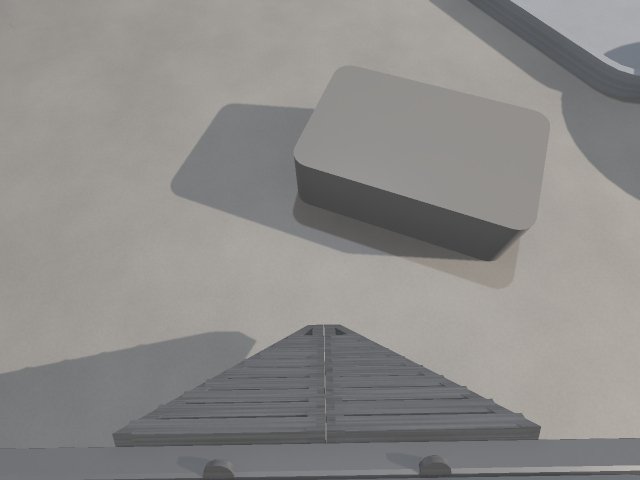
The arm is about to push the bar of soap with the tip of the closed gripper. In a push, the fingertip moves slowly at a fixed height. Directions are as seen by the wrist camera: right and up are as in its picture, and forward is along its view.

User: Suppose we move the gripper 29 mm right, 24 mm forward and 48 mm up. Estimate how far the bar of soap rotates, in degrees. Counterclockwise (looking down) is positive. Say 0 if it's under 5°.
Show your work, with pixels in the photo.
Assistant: The push goes from (323, 330) to (402, 184).
In the photo, it goes mostly up.
The center of mass is at (416, 158).
The push's line passes through the center of mass.
Pushing up, through the center of mass, slides it with almost no turn.
Answer: 0

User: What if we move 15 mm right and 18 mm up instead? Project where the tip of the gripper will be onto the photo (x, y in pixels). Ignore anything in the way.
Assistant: (372, 271)

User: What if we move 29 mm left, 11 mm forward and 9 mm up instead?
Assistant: (235, 294)

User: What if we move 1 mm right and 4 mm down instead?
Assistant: (326, 343)

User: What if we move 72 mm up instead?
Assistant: (323, 94)
